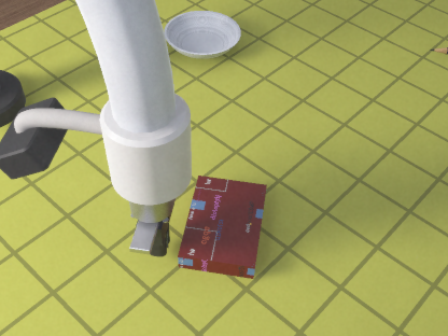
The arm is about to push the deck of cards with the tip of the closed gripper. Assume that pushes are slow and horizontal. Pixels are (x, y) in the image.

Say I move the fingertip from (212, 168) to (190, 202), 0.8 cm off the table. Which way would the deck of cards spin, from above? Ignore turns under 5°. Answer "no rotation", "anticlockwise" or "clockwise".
anticlockwise
